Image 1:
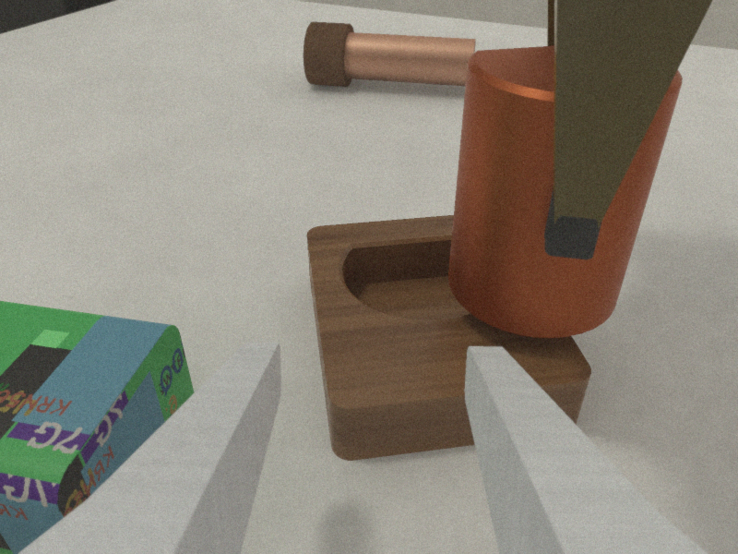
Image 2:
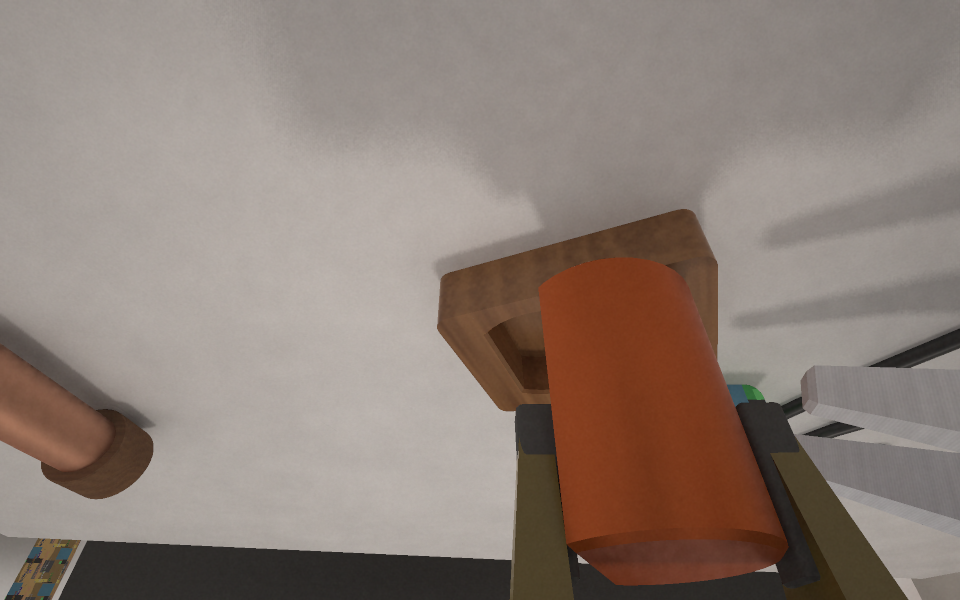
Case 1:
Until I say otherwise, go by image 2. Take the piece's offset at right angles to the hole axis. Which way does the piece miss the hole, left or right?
right
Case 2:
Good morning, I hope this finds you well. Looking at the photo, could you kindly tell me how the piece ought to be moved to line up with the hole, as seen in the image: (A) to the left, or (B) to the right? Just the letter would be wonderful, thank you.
A
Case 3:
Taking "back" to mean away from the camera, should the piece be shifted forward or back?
back
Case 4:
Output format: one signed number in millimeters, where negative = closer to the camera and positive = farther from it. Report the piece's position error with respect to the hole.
-24.7
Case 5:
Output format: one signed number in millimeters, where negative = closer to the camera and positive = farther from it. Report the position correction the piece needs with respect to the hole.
24.7
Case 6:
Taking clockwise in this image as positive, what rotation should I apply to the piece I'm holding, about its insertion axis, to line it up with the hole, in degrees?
+2°
